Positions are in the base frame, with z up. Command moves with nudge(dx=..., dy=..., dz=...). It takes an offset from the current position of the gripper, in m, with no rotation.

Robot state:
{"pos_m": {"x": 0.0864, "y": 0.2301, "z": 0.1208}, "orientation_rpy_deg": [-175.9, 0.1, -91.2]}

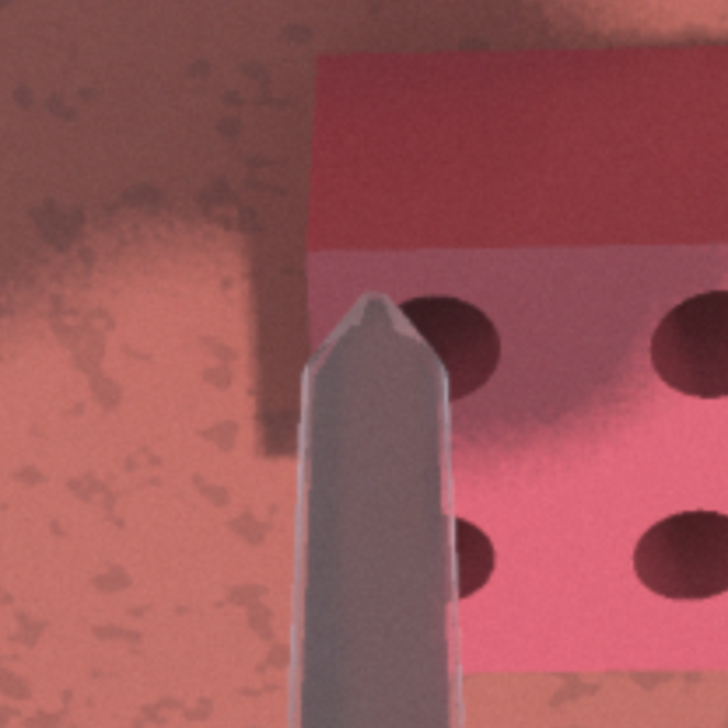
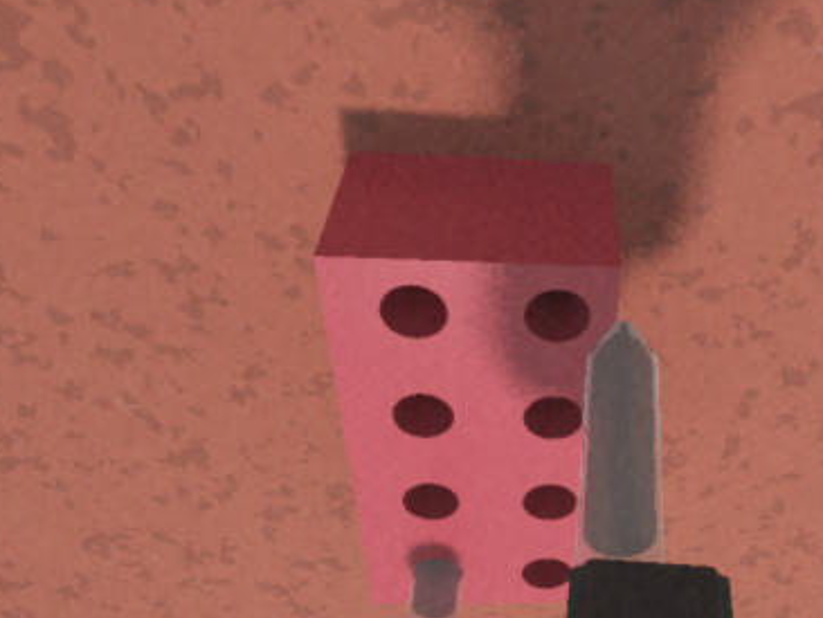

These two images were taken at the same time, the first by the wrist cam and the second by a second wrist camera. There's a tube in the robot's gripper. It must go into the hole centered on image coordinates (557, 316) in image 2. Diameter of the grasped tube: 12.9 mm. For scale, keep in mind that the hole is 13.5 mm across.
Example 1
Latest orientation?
[-175.9, 0.1, -91.2]

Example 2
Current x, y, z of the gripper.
{"x": 0.0864, "y": 0.2301, "z": 0.1208}

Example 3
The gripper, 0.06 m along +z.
nudge(dx=0.0000, dy=0.0000, dz=0.0600)

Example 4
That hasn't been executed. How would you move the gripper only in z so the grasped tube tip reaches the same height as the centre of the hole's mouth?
nudge(dx=0.0000, dy=0.0000, dz=-0.0098)
